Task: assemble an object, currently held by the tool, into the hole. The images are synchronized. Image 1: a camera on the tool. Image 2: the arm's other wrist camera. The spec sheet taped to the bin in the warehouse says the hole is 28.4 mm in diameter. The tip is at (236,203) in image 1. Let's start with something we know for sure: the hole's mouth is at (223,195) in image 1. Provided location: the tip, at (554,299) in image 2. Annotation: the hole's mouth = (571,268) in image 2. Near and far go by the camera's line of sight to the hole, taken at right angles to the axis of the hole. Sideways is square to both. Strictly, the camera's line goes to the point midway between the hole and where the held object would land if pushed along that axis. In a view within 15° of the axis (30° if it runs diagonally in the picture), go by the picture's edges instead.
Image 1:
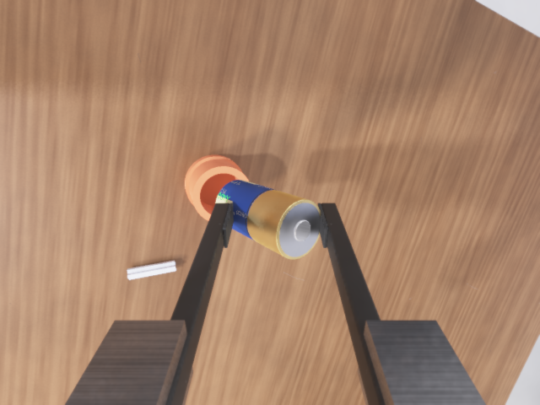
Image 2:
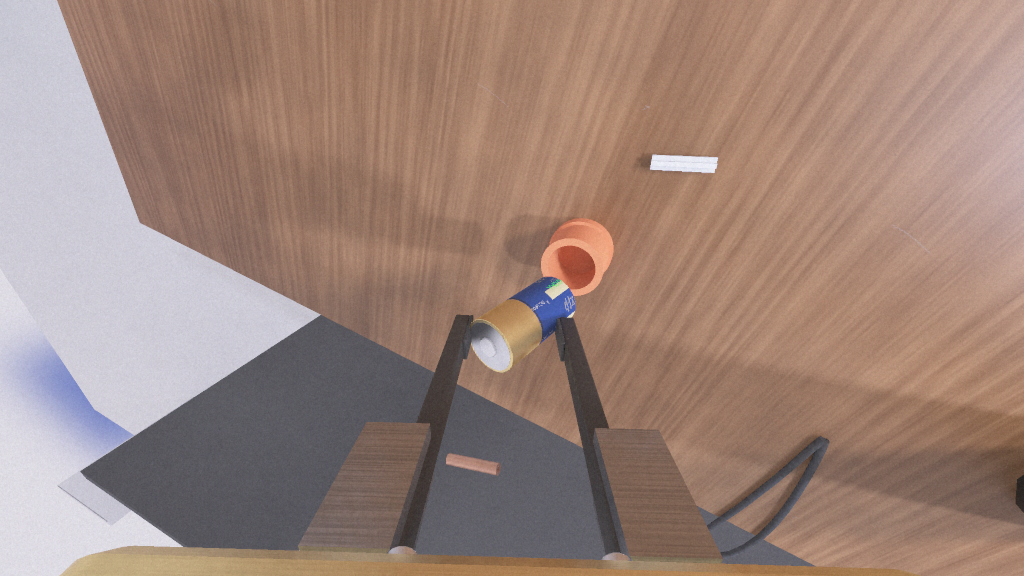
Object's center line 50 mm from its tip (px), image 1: (301,230)
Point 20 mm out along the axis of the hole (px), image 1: (229,205)
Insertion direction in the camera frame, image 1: [-0.34, -0.29, 0.90]
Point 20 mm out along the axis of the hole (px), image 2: (563,283)
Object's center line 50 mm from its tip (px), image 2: (489,346)
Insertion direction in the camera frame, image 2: [0.35, -0.46, 0.82]
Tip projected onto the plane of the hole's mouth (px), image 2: (567,274)
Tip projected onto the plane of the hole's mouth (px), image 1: (225,188)
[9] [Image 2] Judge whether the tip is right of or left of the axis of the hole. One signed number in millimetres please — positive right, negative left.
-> 0
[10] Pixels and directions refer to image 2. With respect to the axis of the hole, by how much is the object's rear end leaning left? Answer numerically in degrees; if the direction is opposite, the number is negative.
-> 18
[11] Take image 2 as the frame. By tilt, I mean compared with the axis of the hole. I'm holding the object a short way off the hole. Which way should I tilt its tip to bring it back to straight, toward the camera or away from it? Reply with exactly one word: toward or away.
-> away
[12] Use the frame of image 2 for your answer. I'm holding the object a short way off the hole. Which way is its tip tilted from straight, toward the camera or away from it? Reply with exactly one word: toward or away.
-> toward
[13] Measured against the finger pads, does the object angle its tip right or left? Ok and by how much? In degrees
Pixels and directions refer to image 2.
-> Right, 39°
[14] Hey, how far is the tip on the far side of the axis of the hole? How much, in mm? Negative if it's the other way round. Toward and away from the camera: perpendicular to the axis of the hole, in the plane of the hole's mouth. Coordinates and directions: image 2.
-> 4
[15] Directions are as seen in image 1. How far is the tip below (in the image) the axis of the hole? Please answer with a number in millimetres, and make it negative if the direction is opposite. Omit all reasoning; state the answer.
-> -4
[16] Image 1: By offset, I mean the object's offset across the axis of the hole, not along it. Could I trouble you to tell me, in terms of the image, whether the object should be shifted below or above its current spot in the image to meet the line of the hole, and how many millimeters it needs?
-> Below, 4 mm
